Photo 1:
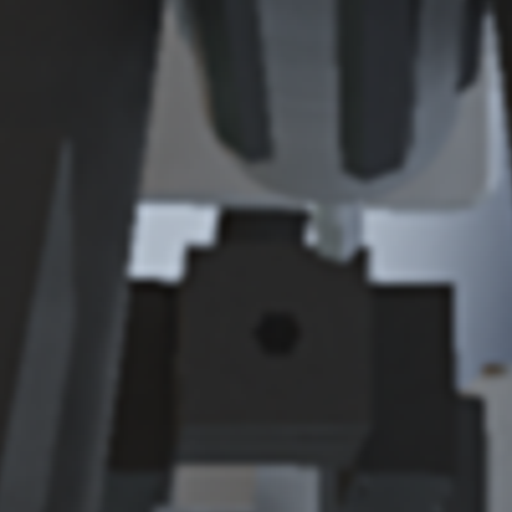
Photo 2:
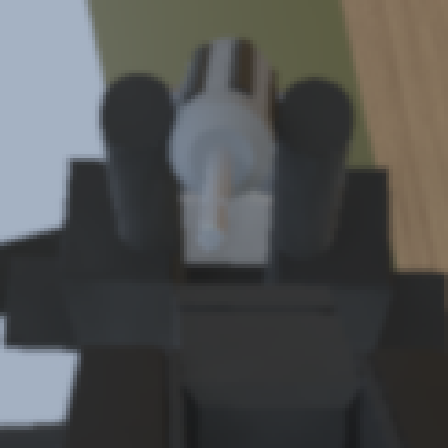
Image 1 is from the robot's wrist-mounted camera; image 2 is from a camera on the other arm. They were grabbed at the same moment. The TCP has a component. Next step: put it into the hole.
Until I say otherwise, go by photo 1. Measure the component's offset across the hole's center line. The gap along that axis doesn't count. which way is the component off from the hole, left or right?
right

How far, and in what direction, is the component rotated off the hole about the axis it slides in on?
18 degrees clockwise

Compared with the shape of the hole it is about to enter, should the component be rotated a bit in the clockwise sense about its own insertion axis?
No

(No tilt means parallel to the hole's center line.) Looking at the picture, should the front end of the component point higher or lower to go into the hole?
higher

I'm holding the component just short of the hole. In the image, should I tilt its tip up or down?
Up

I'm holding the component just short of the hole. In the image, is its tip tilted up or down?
Down

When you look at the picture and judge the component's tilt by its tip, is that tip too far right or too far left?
The tip is too far right.
